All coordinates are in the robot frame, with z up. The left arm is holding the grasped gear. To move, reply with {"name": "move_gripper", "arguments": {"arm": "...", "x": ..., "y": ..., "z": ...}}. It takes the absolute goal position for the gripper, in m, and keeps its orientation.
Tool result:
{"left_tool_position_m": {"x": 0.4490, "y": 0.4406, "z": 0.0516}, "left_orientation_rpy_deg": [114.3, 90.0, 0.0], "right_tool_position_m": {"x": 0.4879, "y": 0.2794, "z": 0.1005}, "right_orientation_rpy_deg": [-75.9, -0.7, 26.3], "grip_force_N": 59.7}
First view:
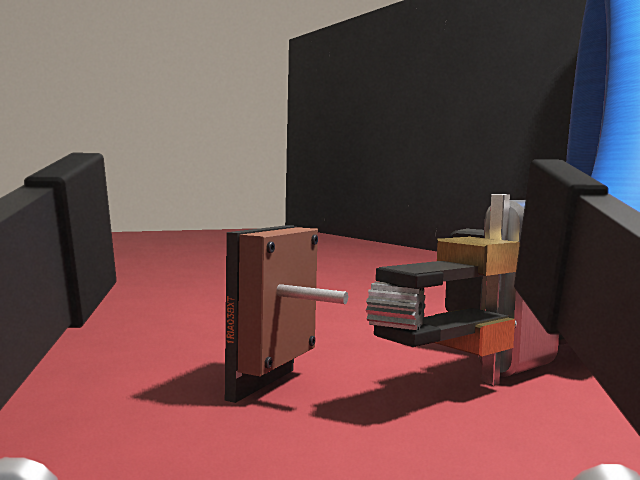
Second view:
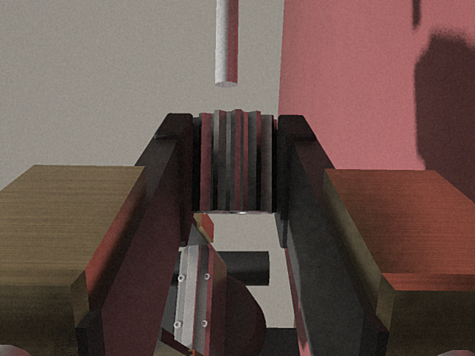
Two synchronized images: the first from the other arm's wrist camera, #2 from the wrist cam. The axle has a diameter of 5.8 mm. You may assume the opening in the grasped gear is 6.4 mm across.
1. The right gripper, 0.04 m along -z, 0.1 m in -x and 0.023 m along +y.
{"name": "move_gripper", "arguments": {"arm": "right", "x": 0.3879, "y": 0.3024, "z": 0.0605}}
